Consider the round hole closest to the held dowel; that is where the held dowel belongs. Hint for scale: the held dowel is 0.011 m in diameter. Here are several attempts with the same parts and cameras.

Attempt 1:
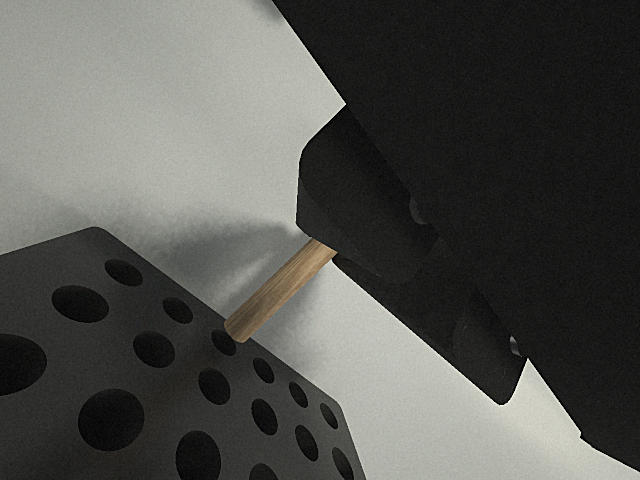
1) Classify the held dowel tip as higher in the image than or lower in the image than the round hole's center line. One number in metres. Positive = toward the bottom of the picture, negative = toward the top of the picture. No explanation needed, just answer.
0.000

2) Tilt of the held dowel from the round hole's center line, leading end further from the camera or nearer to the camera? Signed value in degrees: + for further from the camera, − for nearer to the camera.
0

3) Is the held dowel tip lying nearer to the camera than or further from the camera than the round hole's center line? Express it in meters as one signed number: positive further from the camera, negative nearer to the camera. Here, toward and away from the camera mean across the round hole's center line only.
0.000

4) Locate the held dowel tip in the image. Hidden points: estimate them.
(235, 330)

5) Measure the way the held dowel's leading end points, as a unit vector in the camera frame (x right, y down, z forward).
[-0.72, 0.69, 0.00]

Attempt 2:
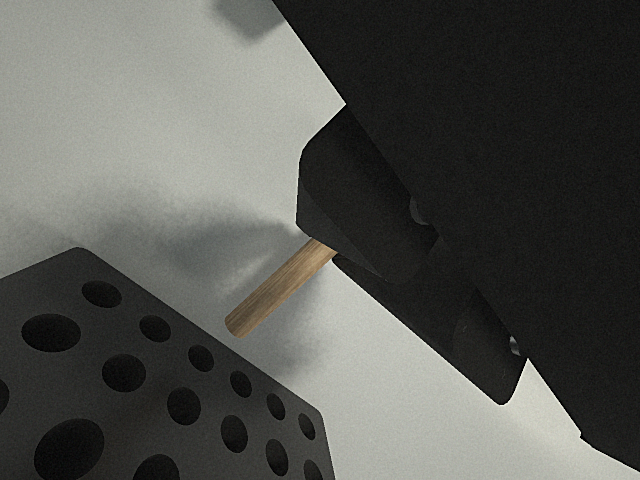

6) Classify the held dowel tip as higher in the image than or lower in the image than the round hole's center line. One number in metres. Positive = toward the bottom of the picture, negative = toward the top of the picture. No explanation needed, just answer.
0.000

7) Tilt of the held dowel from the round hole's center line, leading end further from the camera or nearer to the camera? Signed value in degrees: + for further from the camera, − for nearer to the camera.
0

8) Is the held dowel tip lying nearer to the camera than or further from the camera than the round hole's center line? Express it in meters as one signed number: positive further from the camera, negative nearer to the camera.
0.000

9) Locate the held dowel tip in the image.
(235, 326)

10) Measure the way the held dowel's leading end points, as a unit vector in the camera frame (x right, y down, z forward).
[-0.74, 0.67, 0.06]

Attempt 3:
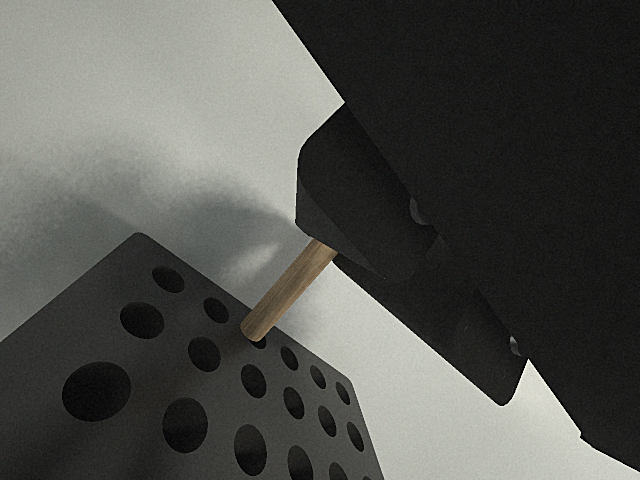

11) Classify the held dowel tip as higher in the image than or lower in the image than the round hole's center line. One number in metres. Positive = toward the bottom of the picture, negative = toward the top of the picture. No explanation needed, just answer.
-0.003

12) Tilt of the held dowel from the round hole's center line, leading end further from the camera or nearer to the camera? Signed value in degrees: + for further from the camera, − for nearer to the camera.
5

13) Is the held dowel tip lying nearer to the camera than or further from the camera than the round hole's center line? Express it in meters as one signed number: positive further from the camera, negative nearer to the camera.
-0.002

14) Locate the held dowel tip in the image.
(251, 330)

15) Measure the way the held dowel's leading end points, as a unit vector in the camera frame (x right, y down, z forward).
[-0.64, 0.74, 0.19]

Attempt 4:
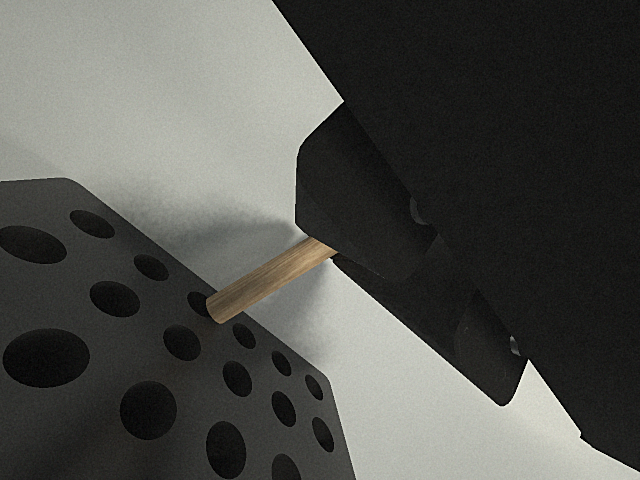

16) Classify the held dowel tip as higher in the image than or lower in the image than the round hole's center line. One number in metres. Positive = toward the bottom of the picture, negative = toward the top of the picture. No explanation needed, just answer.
0.005

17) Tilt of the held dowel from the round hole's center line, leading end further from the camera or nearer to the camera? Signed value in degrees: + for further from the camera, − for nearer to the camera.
-5

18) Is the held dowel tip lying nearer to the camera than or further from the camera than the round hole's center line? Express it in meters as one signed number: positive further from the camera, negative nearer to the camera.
0.001

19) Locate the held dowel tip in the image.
(215, 310)

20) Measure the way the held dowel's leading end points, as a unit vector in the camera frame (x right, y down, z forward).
[-0.85, 0.52, -0.04]
